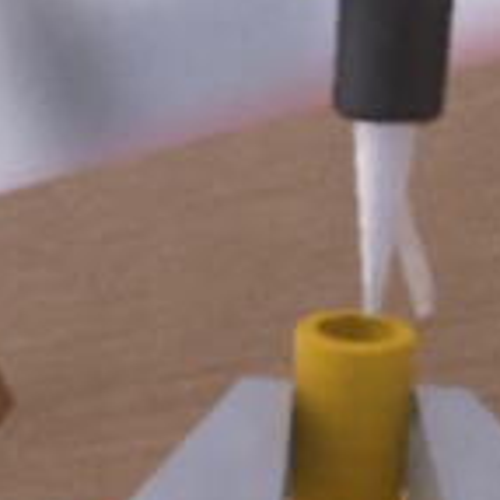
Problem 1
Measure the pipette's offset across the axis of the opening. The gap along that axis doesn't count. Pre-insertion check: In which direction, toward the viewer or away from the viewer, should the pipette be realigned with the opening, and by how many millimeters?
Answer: Toward the viewer, 3 mm

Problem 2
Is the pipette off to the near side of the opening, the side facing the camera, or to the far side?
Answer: far

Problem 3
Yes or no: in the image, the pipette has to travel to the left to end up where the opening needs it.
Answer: Yes
